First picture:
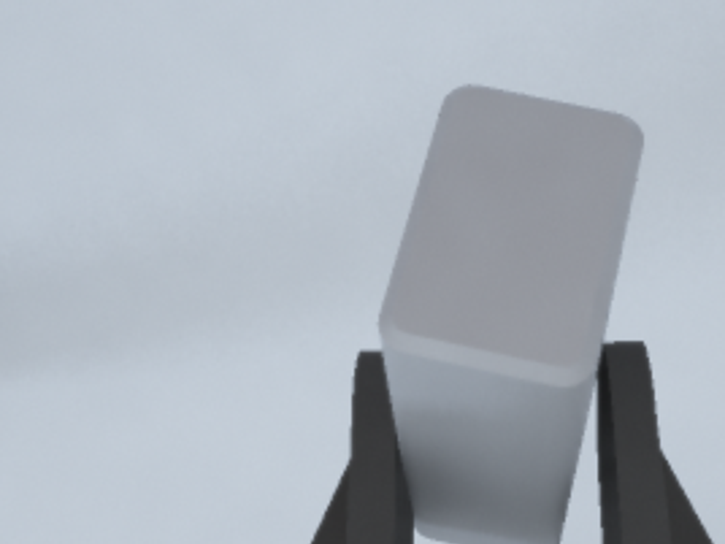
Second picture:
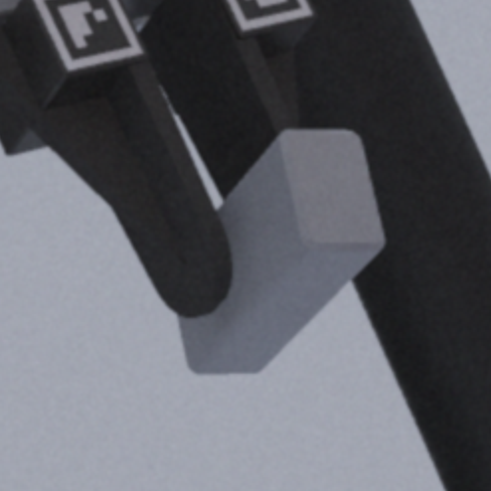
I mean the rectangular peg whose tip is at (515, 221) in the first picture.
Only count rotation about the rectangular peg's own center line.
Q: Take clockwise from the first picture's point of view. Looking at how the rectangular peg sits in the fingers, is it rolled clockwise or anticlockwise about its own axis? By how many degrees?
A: 15.0° clockwise
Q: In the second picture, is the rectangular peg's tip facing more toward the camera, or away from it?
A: Toward
